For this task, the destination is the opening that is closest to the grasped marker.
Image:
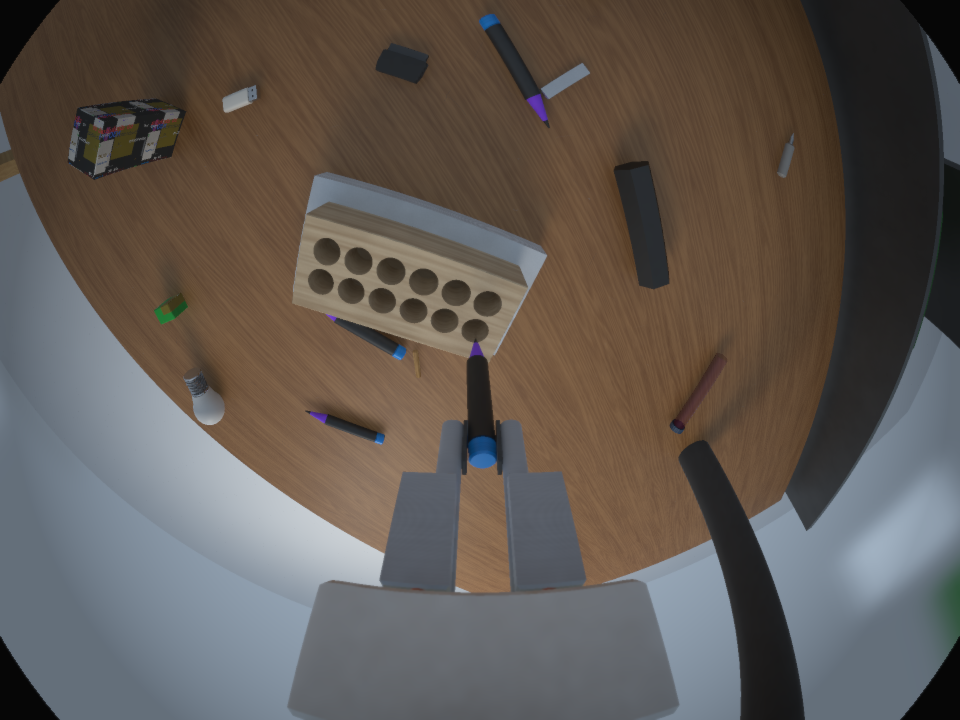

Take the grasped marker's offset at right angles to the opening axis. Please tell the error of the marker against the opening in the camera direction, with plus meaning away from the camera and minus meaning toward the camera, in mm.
-1.2 mm

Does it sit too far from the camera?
No.

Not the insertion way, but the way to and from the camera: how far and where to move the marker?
1.2 mm farther from the camera
